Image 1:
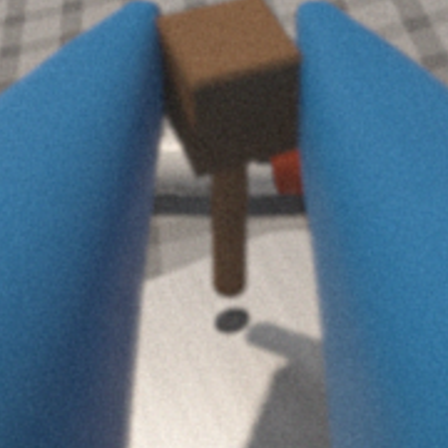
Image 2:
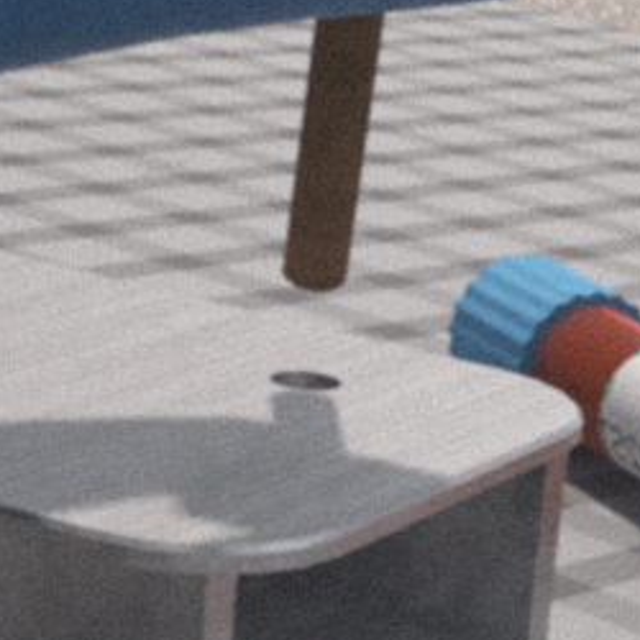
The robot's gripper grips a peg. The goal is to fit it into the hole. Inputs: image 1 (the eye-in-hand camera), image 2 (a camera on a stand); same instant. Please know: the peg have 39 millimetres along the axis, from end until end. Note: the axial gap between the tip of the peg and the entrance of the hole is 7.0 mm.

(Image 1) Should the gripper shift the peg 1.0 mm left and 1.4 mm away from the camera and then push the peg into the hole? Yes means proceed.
No. Swing the peg's top 11 deg left and 10 deg away from the camera, pivoting on its leading end. Then make that move, and push it straight in.
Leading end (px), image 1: x=229, y=287
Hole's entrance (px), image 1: x=232, y=320
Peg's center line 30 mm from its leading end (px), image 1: x=228, y=101
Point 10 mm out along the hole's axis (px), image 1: x=212, y=264
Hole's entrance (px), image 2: x=305, y=380
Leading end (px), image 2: x=313, y=280
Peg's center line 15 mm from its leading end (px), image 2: x=344, y=59
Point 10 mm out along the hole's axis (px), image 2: x=317, y=227
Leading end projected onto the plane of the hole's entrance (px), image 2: x=304, y=388
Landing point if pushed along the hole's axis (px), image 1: x=242, y=325
